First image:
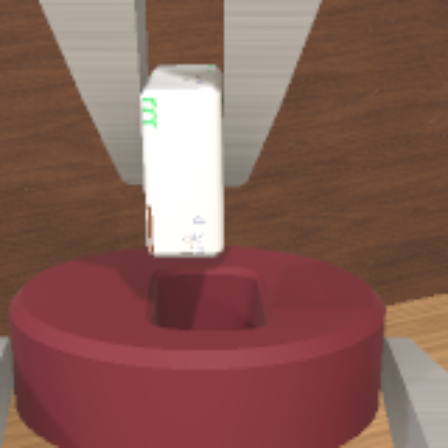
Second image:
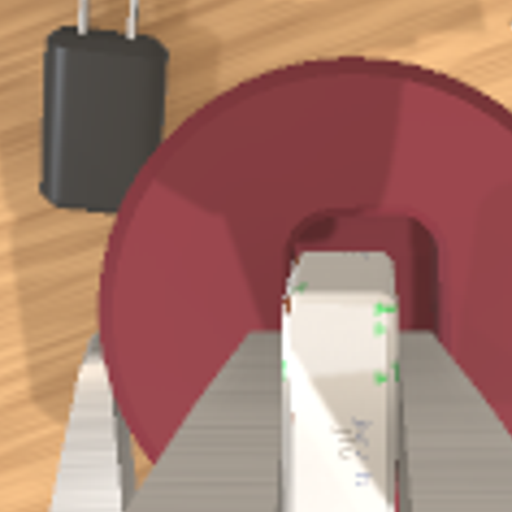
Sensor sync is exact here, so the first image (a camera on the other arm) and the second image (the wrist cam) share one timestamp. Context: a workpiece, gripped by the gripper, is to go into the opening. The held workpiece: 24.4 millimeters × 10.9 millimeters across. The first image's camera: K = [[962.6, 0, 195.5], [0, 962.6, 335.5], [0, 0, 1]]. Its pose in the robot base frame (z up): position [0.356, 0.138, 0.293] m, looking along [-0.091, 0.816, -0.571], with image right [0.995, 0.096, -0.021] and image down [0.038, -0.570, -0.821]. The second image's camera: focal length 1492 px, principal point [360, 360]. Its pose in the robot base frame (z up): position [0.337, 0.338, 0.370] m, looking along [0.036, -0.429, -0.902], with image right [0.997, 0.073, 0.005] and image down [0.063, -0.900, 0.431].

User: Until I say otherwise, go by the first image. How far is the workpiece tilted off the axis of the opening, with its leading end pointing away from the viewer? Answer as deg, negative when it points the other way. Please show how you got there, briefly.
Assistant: If it were straight, the workpiece would be seen about 76° from end-on
It's seen about 72° from end-on
Its rear end leans 76 - 72 = 4° toward the viewer, so its leading end points away from the viewer
Answer: 4

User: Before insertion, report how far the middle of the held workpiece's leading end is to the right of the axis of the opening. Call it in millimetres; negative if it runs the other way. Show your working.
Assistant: Leading end at [188, 233], opening at [208, 295]
Gap along the axis ≈ 9.8 mm
Pushed straight in, it lands at [188, 294]
Its miss has a component of 20.0 px to the left
Scale that way ≈ 6.37 px/mm
Offset = 20.0 / 6.37 = 3.1 mm
Answer: -3.1

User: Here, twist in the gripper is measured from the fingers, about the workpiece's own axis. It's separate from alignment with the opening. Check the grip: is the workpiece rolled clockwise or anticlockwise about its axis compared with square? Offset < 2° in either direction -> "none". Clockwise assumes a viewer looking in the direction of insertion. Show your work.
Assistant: Across its leading end, its midline runs from [159, 234] to [217, 233]
Square in the fingers, that would run from [159, 234] to [217, 233]
So it's rolled about 0°
Answer: none

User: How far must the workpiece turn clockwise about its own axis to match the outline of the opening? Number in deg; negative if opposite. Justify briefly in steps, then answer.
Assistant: Across its leading end, its midline runs from [159, 234] to [217, 233]
Matched to the opening, that would run from [159, 234] to [217, 232]
So it's rolled about 2° clockwise
Answer: -2

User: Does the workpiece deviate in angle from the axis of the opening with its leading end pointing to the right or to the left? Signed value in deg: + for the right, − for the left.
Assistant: 2

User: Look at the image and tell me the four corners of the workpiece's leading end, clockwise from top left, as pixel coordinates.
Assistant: [164, 213], [218, 212], [216, 257], [154, 258]

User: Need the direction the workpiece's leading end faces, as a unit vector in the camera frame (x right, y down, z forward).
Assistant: [0.03, 0.92, 0.40]

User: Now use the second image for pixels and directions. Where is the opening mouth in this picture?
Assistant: [369, 347]

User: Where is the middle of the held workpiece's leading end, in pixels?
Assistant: [343, 359]

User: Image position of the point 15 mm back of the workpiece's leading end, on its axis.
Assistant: [340, 396]

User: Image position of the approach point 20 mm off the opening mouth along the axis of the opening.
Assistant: [375, 380]

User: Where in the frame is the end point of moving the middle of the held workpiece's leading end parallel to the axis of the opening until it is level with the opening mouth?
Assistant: [342, 343]

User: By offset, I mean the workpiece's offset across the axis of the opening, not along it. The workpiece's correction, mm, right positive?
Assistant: 3.2 mm

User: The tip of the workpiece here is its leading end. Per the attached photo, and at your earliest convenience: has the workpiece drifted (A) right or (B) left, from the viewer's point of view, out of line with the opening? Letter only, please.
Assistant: B
